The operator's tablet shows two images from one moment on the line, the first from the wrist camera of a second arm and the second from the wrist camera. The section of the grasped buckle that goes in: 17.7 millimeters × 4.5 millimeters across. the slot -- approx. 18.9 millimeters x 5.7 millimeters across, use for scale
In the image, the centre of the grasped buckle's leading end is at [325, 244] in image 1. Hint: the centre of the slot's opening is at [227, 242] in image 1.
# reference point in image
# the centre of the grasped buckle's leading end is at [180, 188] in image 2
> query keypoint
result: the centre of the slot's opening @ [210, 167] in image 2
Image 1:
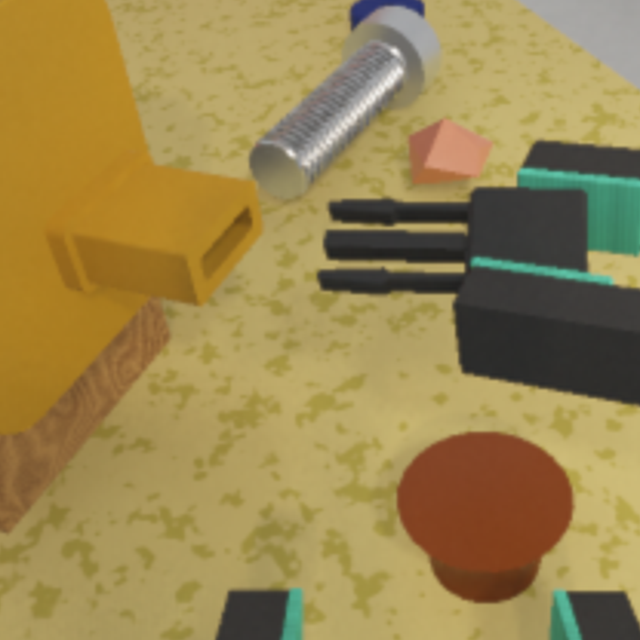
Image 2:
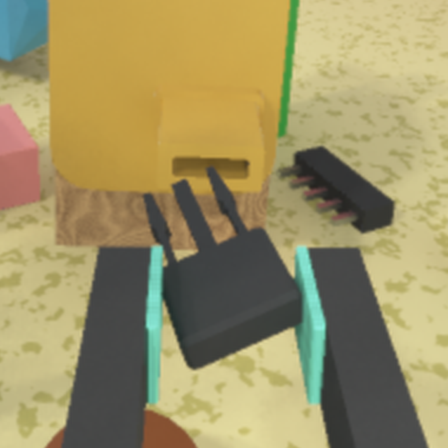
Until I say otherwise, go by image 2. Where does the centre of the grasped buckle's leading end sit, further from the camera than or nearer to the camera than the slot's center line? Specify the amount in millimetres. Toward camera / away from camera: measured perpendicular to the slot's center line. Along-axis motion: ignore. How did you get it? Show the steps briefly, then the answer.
Image 2: tip at [180, 188], slot at [210, 167]
Image 1: tip at [325, 244], slot at [227, 242]
Let g be the gap along the axis, d the offset away from image 2's camera, and s the offset to the right in image 2
s ≈ -6.7 mm
In image 2 it looks 4.0 mm out along the axis: 0.51 g + 0.86 d + 0.03 s = 4.0
In image 1 it looks 16.1 mm out along the axis: 0.87 g + 0.34 d + 0.35 s = 16.1
Solving: g = 25.1 mm, d = -10.0 mm
So: Nearer, 10.0 mm

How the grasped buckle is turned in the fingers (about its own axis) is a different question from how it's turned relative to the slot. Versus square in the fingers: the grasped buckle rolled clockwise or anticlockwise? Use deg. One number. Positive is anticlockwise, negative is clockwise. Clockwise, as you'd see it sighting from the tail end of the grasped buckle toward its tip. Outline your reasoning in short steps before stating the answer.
Across its tip, its midline runs from [145, 202] to [215, 173]
Square in the fingers, that would run from [143, 193] to [217, 183]
So it's rolled about 17° anticlockwise
So: 17

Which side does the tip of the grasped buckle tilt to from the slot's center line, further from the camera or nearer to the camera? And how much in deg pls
Nearer, 1 degree

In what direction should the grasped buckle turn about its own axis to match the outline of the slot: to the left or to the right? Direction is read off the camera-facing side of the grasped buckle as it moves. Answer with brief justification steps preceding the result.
Across its tip, its midline runs from [145, 202] to [215, 173]
Matched to the slot, that would run from [143, 192] to [217, 184]
So it's rolled about 19° to the left
So: Right

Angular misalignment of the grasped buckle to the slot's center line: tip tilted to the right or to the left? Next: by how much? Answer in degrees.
Left, 15 degrees

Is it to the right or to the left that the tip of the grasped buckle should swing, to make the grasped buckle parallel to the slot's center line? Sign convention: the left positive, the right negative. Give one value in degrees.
-15

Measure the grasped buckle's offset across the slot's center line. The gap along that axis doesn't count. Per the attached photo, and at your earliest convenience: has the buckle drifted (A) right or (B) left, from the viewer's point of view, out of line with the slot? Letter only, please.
B
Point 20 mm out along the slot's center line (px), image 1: [322, 260]
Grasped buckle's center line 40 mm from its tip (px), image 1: [563, 249]
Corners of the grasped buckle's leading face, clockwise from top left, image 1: [328, 199], [333, 214], [321, 291], [316, 277]
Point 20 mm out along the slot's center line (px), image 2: [212, 215]
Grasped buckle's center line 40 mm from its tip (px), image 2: [239, 318]
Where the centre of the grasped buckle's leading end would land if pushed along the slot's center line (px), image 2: [182, 130]
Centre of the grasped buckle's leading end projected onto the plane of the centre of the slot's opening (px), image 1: [197, 221]

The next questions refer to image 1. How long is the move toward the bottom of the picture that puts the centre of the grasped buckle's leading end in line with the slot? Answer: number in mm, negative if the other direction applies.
2.8

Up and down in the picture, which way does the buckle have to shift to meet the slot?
Down
